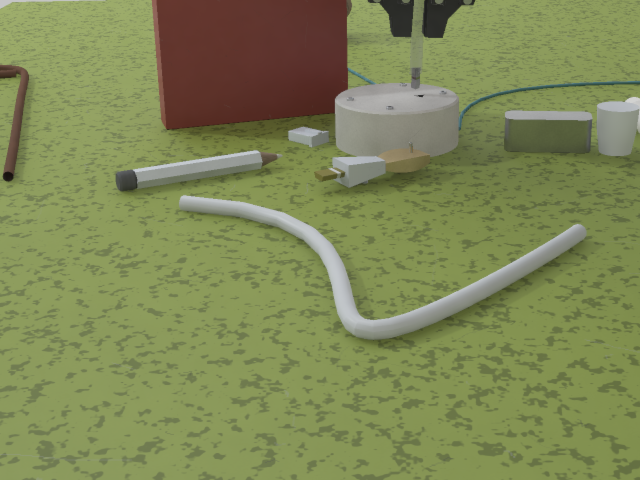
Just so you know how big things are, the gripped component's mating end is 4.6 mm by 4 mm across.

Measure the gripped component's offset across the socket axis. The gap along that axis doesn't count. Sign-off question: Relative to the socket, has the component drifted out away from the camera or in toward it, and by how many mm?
Out away from the camera, 4.3 mm
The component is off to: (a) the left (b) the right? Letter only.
a
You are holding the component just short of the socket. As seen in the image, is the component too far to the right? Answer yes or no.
No
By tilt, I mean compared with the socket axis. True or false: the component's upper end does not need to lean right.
true
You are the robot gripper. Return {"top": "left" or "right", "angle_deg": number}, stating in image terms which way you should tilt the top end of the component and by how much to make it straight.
{"top": "left", "angle_deg": 2}
